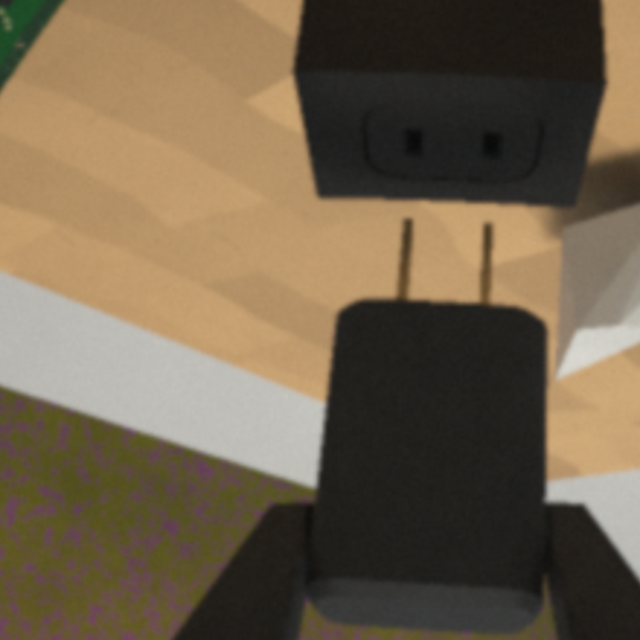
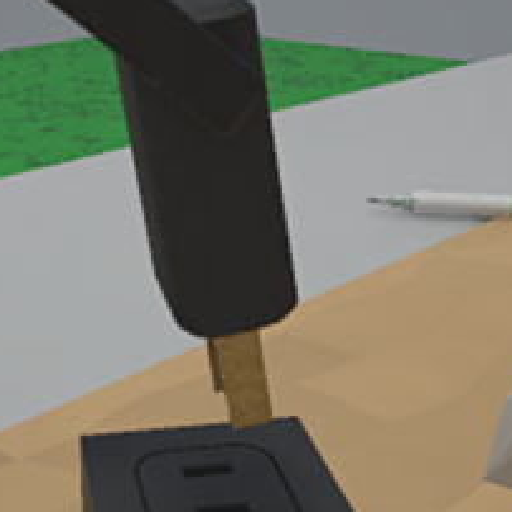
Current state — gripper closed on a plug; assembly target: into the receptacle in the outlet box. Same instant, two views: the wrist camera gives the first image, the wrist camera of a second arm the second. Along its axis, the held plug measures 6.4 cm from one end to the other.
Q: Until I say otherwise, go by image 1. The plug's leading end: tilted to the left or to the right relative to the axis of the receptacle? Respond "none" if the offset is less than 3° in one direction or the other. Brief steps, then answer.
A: Leading end at x=448, y=230
50 mm back along its center line: x=429, y=521
If it were straight, that would be at x=435, y=537
The difference has a component of 6.5 px to the left
At about 7.04 px/mm, that's 6.5 / 7.04 = 0.9 mm
Its tail end leans asin(0.9 / 50) = 1° that way, so its leading end points to the right
Final answer: none

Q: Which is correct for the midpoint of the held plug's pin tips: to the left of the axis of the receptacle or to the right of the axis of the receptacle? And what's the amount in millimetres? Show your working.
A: Leading end at x=448, y=230, receptacle at x=452, y=144
Gap along the axis ≈ 13.8 mm
Pushed straight in, it lands at x=450, y=158
Its miss has a component of 0.8 px to the left
Scale that way ≈ 6.09 px/mm
Offset = 0.8 / 6.09 = 0.1 mm
Final answer: 0.1 mm left

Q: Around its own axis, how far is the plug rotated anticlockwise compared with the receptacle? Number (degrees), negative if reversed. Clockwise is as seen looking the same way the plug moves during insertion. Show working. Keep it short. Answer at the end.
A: Across its leading end, its midline runs from x=403, y=228 to x=492, y=233
Matched to the receptacle, that would run from x=403, y=228 to x=492, y=233
So it's rolled about 0°
Final answer: 0

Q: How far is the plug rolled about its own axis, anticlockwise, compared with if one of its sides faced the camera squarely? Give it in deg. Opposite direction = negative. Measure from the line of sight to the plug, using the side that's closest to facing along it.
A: 1

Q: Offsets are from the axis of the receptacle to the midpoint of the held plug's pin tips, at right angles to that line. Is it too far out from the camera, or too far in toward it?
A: Too far out from the camera, 4.5 mm.

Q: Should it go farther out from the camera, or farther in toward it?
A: Farther in toward the camera, 4.5 mm.

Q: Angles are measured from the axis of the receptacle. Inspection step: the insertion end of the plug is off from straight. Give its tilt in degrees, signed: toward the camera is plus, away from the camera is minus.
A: -9°
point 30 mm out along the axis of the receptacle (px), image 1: x=445, y=310
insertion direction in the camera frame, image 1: [0.04, -0.97, 0.24]
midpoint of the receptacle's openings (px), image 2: x=214, y=489
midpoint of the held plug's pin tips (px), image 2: x=242, y=405
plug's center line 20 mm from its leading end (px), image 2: x=222, y=285
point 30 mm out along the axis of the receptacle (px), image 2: x=213, y=307
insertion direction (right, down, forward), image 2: [0.01, 0.97, 0.25]
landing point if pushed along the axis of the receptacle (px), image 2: x=243, y=487
